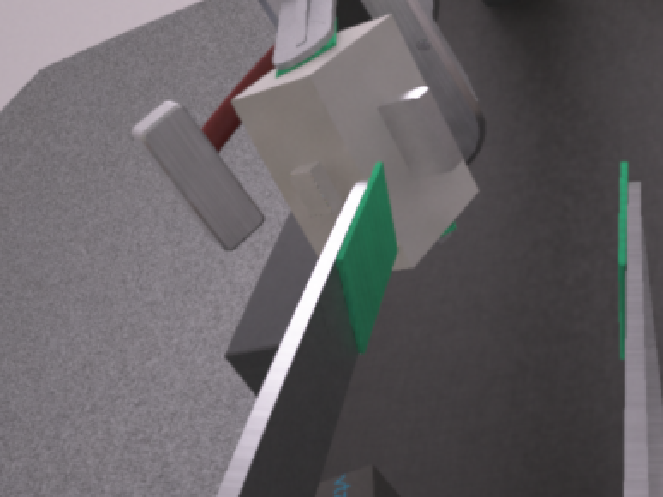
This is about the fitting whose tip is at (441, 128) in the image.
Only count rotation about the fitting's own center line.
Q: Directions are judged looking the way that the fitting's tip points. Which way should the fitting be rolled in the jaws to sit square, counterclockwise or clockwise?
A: clockwise
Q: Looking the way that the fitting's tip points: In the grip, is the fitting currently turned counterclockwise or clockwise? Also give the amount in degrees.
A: counterclockwise, 8°
